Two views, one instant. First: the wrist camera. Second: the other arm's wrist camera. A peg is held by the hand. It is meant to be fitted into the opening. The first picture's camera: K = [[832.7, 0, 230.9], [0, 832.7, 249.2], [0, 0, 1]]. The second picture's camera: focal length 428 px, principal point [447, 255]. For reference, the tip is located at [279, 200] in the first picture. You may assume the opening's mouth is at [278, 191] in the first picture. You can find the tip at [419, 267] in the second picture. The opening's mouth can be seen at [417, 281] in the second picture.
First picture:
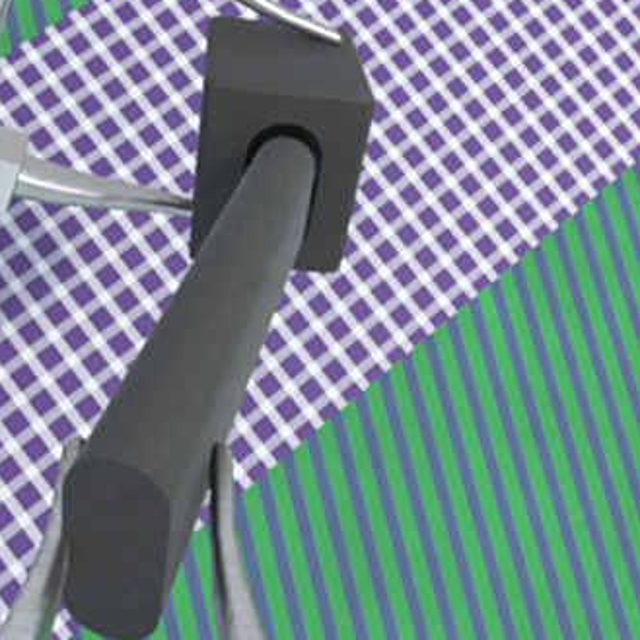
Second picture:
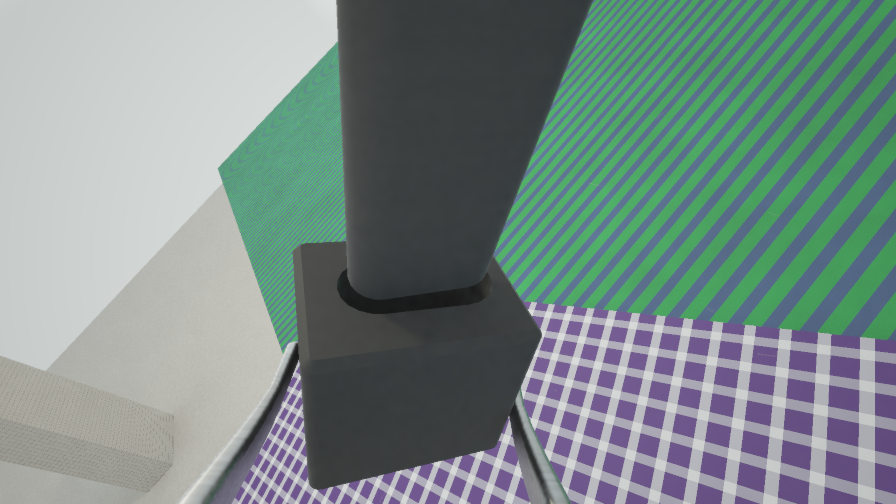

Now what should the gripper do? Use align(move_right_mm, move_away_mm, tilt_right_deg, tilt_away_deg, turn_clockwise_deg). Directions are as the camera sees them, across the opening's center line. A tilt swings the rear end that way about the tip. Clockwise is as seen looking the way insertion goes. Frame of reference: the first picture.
align(0.0, 0.0, 13, 7, 0)

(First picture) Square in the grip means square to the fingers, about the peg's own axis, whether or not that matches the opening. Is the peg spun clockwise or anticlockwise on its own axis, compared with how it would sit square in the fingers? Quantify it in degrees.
0.6° clockwise
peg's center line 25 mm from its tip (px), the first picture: [259, 242]
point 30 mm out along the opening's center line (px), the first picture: [284, 254]
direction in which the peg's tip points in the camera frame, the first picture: [0.24, -0.45, 0.86]
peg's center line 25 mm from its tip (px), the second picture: [432, 195]
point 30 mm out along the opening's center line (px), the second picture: [433, 175]
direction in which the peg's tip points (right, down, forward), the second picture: [-0.16, 0.61, 0.78]
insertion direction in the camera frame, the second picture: [-0.16, 0.79, 0.59]
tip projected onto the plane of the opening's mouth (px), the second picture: [417, 281]
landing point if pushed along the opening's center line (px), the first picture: [278, 191]

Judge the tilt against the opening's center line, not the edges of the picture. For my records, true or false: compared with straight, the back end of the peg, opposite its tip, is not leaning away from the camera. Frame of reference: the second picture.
True

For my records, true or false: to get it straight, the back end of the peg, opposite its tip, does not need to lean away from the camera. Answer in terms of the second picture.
False
